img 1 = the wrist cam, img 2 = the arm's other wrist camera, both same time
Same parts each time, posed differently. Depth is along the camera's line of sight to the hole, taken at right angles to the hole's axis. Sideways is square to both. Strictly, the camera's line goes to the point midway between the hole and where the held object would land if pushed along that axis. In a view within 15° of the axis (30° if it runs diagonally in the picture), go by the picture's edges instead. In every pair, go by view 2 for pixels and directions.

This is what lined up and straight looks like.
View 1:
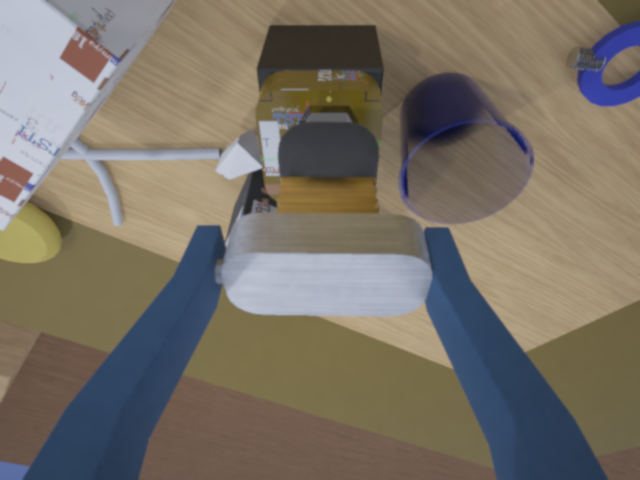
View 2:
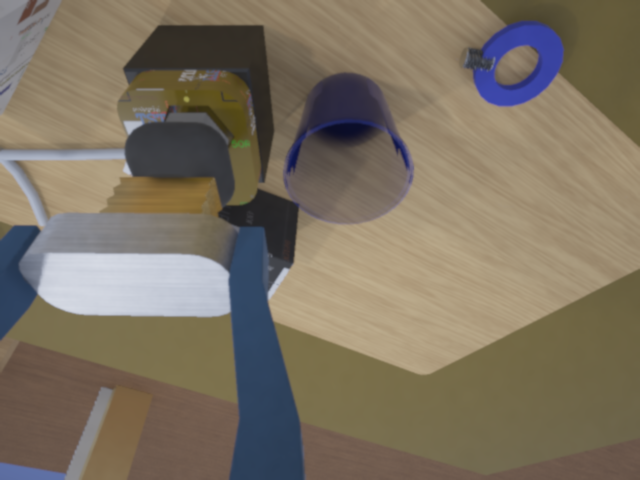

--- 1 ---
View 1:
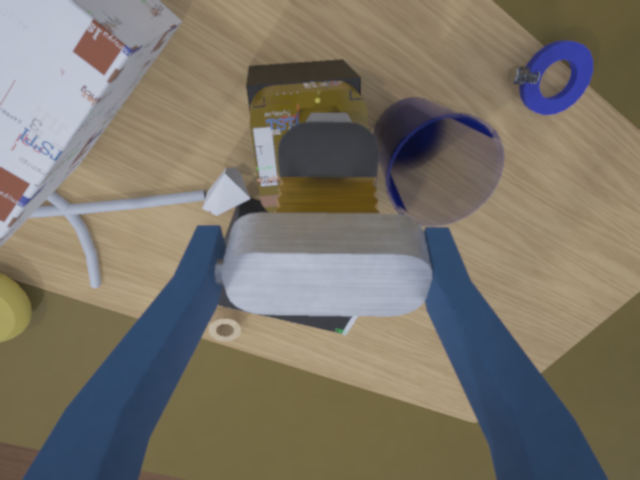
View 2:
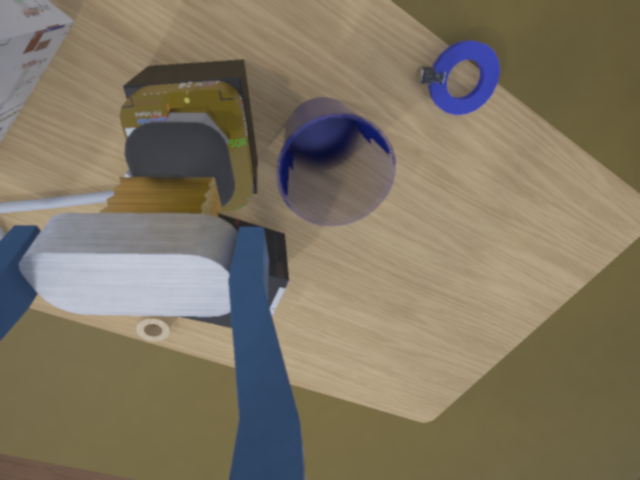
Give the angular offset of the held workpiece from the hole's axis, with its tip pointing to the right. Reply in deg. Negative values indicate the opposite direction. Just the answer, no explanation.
0.6
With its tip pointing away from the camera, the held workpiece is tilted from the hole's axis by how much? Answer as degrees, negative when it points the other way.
-15.8
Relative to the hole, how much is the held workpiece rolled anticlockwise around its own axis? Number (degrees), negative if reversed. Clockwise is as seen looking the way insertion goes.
-1.3

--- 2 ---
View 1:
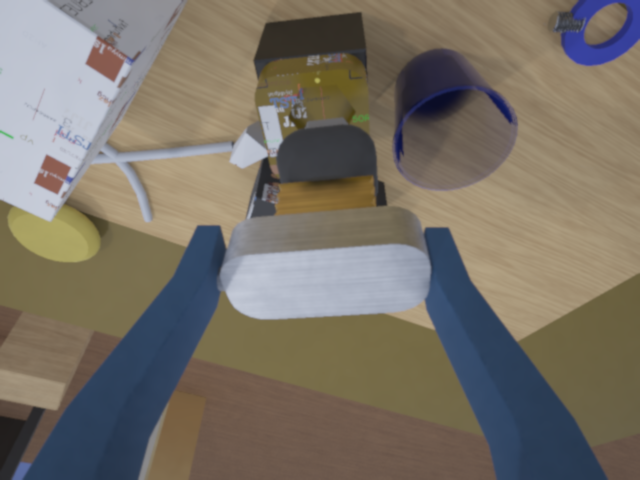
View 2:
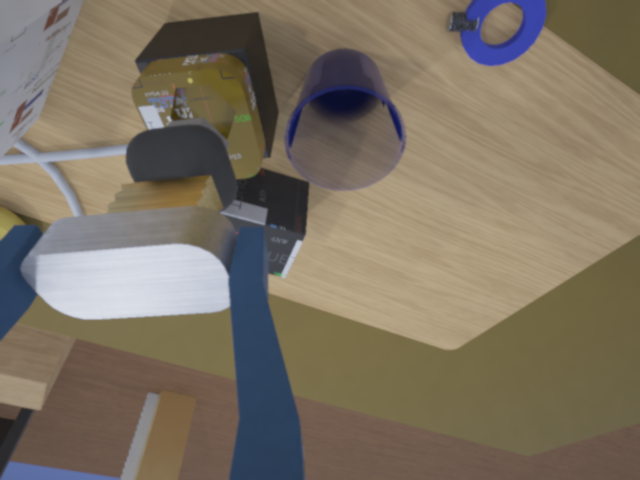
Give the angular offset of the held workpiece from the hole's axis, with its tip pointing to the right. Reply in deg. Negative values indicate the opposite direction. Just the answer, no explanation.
1.8
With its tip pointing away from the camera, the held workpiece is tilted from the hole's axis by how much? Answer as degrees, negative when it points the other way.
2.2
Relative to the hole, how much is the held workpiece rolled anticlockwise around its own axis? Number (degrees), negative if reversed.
1.5
